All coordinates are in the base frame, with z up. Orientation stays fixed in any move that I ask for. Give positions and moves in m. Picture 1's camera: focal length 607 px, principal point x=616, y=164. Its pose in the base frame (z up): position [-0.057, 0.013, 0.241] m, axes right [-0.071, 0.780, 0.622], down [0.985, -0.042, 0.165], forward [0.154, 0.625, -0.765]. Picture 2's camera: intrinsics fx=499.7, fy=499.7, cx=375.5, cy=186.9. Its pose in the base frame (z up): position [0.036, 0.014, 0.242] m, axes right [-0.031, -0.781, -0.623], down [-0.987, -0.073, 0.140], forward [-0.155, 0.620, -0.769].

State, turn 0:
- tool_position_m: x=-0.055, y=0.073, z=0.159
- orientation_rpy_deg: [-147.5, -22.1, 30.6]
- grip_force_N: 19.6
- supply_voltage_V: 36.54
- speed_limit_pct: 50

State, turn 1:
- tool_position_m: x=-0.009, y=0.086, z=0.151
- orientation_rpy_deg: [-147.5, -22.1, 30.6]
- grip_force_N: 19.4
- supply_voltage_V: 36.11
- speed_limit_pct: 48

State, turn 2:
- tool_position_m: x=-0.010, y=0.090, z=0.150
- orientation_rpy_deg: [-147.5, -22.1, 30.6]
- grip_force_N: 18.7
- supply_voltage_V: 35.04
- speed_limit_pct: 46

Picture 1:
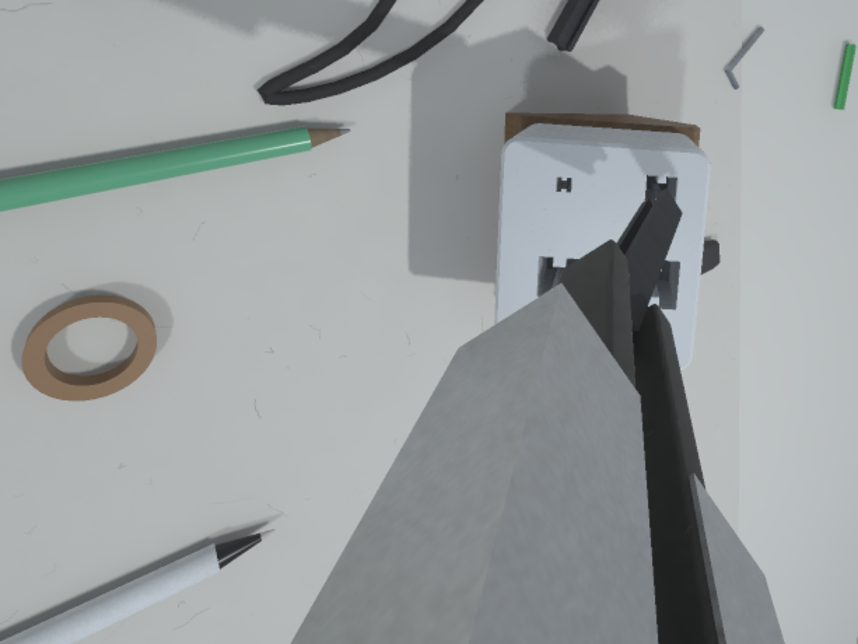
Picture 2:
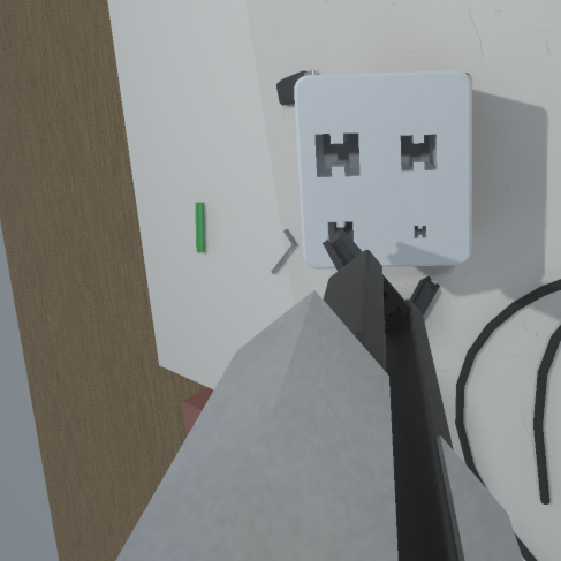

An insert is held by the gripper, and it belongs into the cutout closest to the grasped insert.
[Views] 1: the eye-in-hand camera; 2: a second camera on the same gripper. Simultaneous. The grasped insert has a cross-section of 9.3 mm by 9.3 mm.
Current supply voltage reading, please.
35.04 V
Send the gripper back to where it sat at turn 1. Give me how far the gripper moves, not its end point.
x=0.001, y=-0.004, z=0.001
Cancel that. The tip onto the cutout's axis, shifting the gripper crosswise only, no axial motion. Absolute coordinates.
x=-0.011, y=0.091, z=0.151
